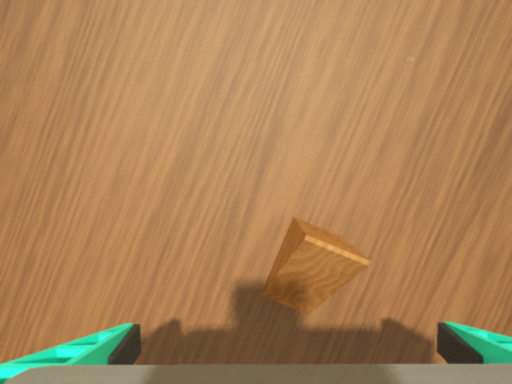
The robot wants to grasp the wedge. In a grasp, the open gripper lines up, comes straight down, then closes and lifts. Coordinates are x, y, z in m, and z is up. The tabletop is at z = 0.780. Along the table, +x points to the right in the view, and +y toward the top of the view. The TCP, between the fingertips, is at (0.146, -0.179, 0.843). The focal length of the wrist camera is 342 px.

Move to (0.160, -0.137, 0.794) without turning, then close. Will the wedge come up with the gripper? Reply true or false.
false

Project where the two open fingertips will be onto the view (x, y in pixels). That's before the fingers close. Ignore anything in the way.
(203, 205) and (417, 203)

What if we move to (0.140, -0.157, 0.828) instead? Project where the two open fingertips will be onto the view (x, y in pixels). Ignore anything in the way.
(139, 264) and (404, 263)

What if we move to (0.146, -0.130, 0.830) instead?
(150, 195) and (423, 193)

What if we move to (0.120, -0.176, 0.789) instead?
(127, 279) and (331, 278)
